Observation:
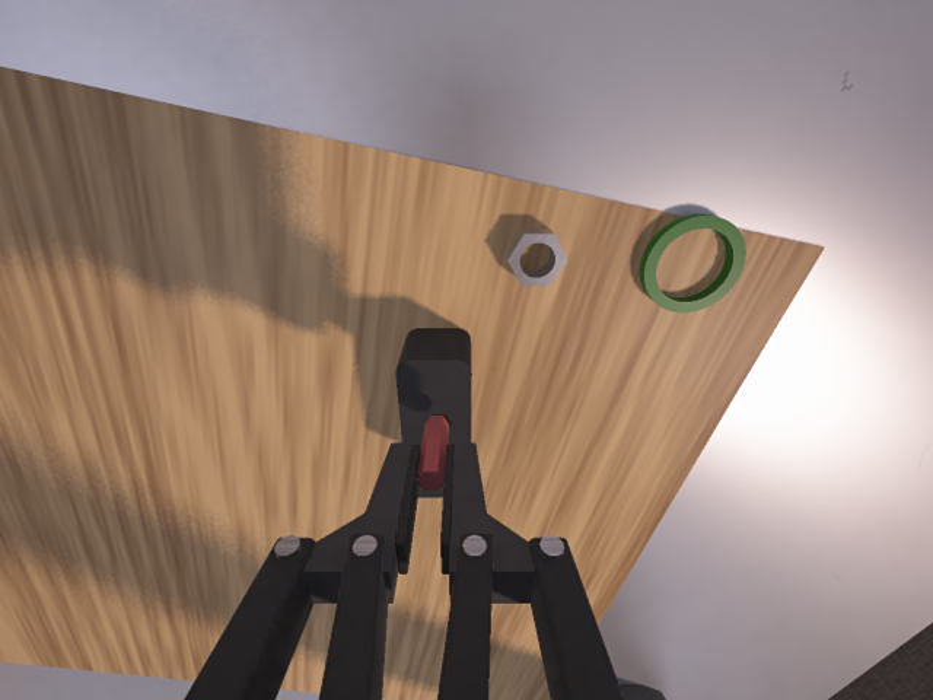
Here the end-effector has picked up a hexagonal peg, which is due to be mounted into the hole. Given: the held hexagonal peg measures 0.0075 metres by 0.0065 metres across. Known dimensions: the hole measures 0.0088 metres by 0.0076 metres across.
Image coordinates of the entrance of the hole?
(438, 424)
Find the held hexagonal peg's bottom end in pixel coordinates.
(437, 424)
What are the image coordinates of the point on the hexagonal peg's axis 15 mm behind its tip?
(433, 454)
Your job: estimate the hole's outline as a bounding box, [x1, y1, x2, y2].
[426, 414, 451, 433]
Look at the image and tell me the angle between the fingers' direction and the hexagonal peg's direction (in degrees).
4.2
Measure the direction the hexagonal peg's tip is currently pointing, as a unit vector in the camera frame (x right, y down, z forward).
[0.00, -0.39, 0.92]
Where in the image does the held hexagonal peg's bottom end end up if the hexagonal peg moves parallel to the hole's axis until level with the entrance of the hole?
(438, 412)
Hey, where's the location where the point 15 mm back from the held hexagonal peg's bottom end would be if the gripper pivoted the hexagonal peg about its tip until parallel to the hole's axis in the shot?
(433, 457)
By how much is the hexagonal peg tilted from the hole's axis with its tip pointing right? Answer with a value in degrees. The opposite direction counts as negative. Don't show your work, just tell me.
0.4
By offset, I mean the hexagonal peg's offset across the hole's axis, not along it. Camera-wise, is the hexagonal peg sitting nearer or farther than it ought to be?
nearer
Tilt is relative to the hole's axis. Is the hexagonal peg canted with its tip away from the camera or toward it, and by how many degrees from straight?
Tip away from the camera, 4.1°
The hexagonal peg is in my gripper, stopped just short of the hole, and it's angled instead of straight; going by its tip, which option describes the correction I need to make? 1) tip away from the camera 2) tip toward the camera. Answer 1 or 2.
2
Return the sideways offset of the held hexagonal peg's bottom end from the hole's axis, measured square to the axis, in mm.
5
